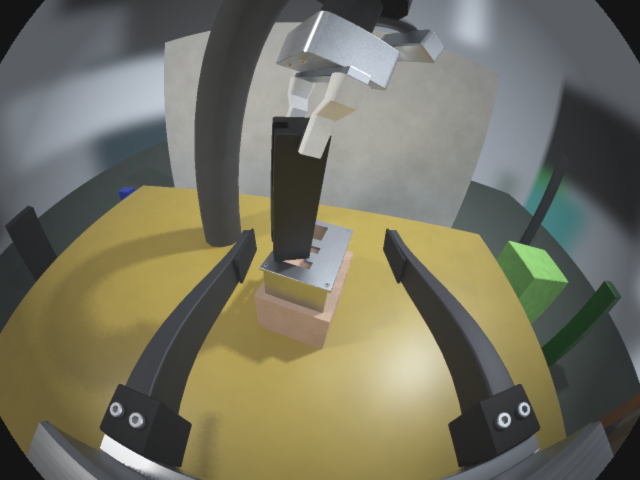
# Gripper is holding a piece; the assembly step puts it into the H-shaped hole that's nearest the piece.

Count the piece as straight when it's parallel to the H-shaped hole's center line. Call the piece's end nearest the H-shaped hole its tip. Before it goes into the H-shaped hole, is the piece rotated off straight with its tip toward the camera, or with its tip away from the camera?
It's rotated with its tip away from the camera.

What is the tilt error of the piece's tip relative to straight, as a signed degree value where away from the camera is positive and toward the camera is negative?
+11°

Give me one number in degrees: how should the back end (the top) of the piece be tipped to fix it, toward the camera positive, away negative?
-11°

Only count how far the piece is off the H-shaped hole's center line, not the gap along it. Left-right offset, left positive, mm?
11 mm

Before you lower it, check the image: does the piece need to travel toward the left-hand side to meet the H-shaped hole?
No

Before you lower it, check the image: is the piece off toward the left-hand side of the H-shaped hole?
Yes

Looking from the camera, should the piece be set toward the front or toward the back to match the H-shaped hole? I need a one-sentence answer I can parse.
It should be set toward the front.

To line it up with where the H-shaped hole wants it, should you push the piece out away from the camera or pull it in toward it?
Pull in

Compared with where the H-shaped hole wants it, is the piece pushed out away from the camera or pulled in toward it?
Pushed out

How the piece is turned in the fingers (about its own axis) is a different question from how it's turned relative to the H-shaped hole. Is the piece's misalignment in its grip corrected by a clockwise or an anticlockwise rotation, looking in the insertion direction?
Anticlockwise

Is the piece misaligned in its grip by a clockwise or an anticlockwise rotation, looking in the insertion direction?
Clockwise

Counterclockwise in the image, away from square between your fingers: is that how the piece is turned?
No

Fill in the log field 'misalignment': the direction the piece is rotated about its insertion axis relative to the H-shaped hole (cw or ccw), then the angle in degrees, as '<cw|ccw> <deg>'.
ccw 32

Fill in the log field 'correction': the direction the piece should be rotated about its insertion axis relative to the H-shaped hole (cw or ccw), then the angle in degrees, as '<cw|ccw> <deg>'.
cw 32
